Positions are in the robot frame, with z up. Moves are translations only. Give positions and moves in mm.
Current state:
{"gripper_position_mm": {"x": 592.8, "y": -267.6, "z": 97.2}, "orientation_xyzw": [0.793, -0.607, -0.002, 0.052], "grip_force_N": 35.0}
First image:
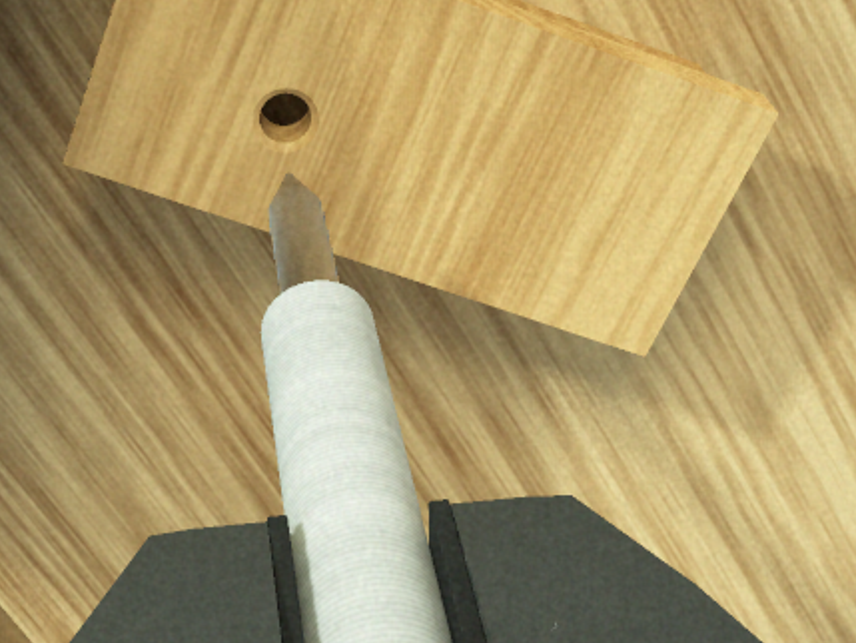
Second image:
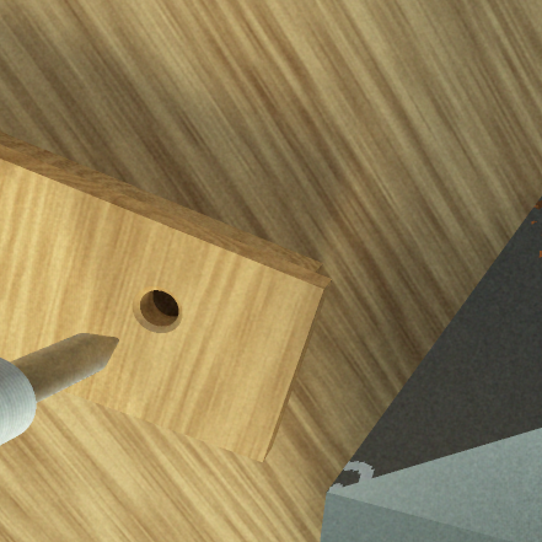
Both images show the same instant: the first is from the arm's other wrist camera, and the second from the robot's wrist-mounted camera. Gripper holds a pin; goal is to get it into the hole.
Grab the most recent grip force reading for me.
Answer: 35.0 N
